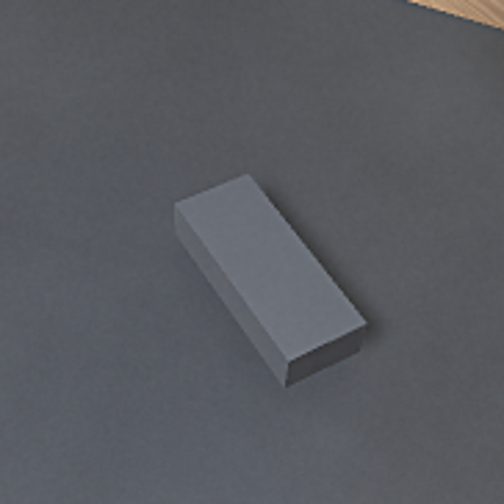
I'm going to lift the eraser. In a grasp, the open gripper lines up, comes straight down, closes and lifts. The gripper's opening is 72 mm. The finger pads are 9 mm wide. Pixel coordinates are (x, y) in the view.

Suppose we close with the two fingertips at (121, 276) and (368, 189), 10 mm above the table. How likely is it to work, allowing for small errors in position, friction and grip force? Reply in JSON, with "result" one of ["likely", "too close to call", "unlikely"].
{"result": "too close to call"}
